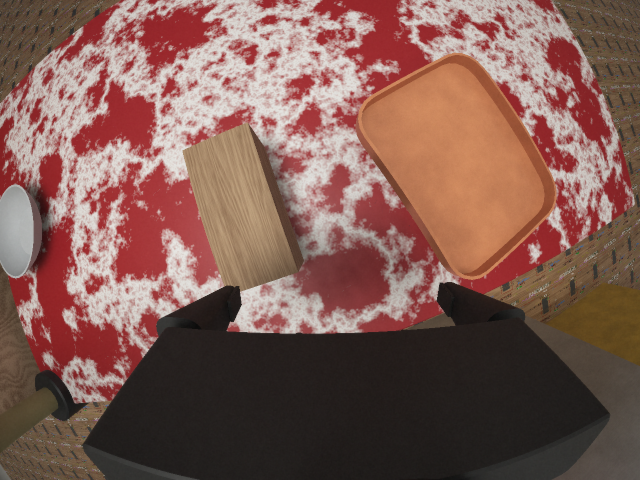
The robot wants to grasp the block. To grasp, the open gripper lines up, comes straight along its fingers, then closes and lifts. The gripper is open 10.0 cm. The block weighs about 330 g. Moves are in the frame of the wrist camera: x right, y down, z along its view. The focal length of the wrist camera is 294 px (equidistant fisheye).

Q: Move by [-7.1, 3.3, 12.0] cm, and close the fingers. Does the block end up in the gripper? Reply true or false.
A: false

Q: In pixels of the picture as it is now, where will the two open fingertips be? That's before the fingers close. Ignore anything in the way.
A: [204, 303] and [308, 305]

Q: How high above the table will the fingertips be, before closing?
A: 3.4 cm

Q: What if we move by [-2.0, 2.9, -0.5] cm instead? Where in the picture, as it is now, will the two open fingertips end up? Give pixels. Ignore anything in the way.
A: [204, 348] and [400, 350]

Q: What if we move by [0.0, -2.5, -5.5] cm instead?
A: [194, 248] and [499, 244]

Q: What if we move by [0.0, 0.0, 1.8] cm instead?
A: [249, 289] and [426, 286]

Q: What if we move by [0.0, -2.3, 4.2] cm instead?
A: [257, 247] and [413, 245]

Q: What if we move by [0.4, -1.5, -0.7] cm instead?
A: [245, 265] and [451, 262]

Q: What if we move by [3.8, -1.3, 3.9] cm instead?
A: [316, 263] and [465, 260]

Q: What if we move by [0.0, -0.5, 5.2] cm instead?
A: [260, 273] and [408, 271]

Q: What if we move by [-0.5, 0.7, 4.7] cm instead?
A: [252, 292] and [403, 291]
